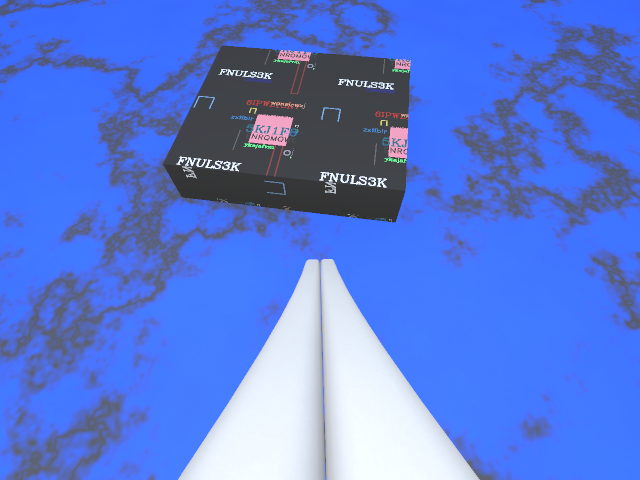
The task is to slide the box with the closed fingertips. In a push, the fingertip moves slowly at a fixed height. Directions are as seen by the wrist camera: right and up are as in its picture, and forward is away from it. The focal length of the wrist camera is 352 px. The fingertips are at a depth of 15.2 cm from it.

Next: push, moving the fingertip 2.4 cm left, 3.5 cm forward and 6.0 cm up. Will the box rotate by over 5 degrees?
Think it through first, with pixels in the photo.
The push goes from [320, 274] to [275, 155].
In the photo, it goes mostly up.
The center of mass is at [300, 125].
The push's line passes left of the center of mass.
Pushing up, left of the center of mass, turns it clockwise.
Answer: Yes

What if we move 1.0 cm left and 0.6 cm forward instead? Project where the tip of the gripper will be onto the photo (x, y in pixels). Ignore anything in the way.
[299, 273]
